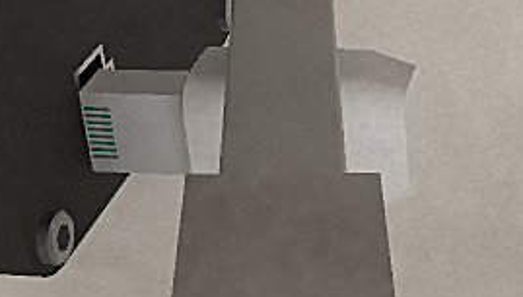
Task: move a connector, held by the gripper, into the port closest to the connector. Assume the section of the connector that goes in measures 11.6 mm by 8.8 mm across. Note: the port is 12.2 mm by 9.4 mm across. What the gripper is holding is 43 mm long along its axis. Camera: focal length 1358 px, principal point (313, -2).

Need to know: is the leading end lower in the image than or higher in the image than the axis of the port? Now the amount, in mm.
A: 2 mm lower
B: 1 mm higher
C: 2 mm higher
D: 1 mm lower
A
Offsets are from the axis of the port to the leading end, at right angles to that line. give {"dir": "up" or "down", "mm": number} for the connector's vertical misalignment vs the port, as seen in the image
{"dir": "down", "mm": 2}
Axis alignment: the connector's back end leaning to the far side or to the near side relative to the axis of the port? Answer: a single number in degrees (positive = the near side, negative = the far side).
-2
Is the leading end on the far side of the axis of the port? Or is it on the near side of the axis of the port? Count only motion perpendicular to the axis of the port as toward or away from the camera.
near side
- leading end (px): (94, 119)
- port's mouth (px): (97, 104)
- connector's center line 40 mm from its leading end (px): (393, 130)
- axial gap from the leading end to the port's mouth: 1 mm
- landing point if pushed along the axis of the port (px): (85, 119)
